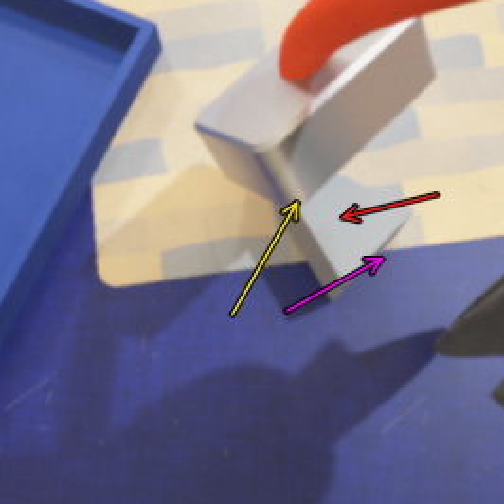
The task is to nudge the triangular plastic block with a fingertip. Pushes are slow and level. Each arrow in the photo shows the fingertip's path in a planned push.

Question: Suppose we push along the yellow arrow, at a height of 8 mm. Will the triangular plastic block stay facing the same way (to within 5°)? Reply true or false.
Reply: false
